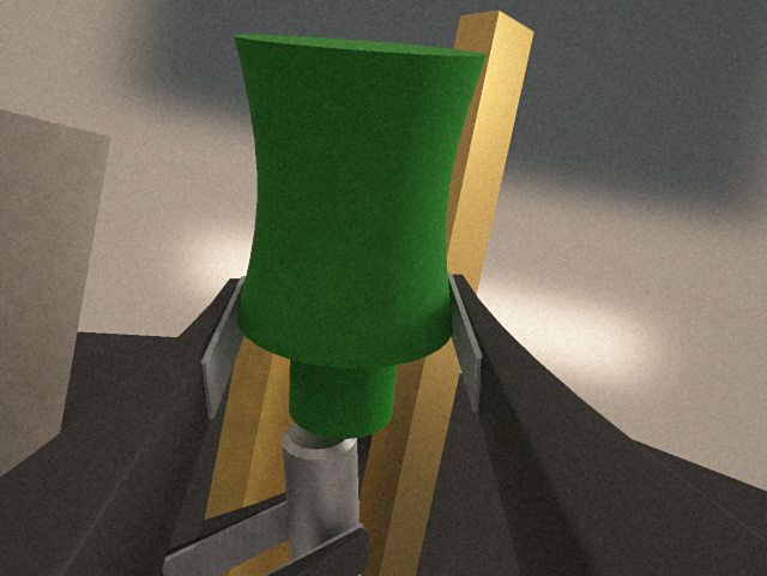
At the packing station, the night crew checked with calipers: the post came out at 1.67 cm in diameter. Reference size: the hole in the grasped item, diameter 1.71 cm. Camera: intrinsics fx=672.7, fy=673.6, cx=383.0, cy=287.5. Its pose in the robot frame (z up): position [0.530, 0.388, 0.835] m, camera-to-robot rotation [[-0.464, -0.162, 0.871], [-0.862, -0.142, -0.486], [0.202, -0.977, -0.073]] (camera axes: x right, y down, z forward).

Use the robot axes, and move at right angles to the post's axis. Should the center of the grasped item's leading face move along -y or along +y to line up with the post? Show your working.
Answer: Move right ≈ -5.0 mm, along [-0.38, -0.89, 0.24]
Move farther from the camera ≈ -2.0 mm, along [0.91, -0.32, 0.27]
y: -5.0 × -0.89 + -2.0 × -0.32 = 5.1 mm
Final answer: +y

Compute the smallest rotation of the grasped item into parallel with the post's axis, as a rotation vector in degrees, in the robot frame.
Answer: [-4, 2, -1]

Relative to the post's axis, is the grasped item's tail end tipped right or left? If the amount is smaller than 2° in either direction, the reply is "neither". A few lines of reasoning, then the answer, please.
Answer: Leading end at (340, 409)
50 mm back along its center line: (353, 190)
If it were straight, that would be at (333, 189)
The difference has a component of 20.3 px right
At about 5.1 px/mm, that's 20.3 / 5.1 = 4.0 mm
Its tail end leans asin(4.0 / 50) = 5° that way, so its leading end points left
Final answer: right

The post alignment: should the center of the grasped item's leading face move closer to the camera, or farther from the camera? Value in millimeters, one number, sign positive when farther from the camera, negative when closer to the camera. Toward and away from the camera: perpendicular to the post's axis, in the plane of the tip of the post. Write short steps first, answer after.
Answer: Leading end at (340, 409), post at (319, 431)
Gap along the axis ≈ 3.9 mm
Pushed straight on, it lands at (341, 424)
Its miss has a component of 5.1 px farther from the camera
Scale that way ≈ 2.49 px/mm
Offset = 5.1 / 2.49 = 2.0 mm
Final answer: -2.0

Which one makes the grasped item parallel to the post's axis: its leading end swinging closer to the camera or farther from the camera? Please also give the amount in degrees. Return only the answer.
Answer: 1° closer

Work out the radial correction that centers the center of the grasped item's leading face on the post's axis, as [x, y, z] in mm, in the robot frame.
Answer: [0.0, 5.1, -1.7]

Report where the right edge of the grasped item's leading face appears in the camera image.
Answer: (392, 410)

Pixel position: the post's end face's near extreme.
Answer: (319, 449)

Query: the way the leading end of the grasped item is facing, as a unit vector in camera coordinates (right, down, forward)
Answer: [-0.07, 0.93, 0.37]

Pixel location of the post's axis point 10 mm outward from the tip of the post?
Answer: (317, 391)

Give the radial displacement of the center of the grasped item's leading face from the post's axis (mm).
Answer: 5.4
